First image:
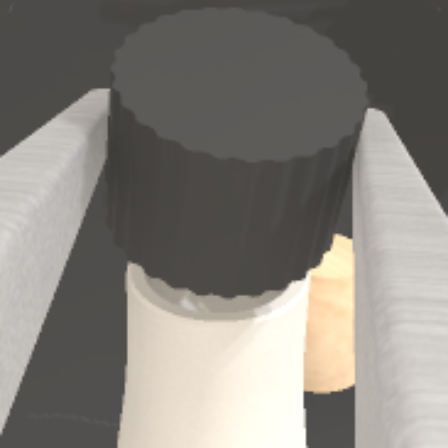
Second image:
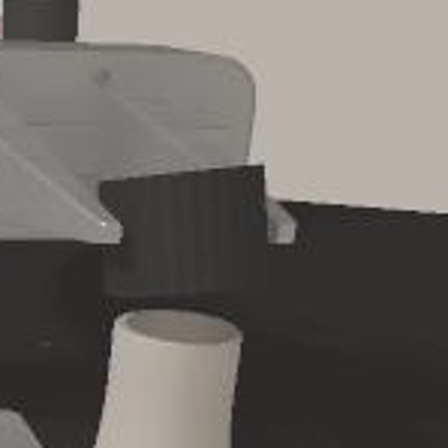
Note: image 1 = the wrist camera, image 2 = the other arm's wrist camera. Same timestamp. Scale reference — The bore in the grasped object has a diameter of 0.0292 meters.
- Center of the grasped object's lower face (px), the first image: [222, 209]
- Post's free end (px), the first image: [219, 267]
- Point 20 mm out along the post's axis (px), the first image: [223, 150]
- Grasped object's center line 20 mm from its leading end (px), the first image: [238, 103]
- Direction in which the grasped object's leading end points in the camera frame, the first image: [-0.17, 0.79, 0.60]
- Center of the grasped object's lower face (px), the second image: [186, 287]
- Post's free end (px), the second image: [177, 326]
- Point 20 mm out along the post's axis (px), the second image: [189, 237]
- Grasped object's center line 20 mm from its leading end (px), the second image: [180, 194]
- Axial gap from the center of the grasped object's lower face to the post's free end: 9.3 mm
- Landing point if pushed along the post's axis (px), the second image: [181, 328]
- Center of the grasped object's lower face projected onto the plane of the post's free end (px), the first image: [220, 261]
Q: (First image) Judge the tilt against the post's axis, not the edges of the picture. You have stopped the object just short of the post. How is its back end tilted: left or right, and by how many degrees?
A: Right, 5°
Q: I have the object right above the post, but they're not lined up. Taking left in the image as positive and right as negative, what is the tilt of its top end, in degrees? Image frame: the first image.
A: -5°
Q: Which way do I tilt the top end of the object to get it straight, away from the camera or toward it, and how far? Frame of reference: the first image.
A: Away from the camera, 13 degrees
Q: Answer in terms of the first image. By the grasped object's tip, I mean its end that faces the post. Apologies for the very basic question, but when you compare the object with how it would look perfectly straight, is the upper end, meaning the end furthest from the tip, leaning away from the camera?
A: No
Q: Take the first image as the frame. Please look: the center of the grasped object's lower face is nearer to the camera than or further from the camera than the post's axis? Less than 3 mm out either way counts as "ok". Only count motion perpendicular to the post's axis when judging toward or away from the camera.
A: ok
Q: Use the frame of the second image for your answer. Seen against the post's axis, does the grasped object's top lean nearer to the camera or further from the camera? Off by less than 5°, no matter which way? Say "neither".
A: Further
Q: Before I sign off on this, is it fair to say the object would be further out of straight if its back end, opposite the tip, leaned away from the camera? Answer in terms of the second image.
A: Yes
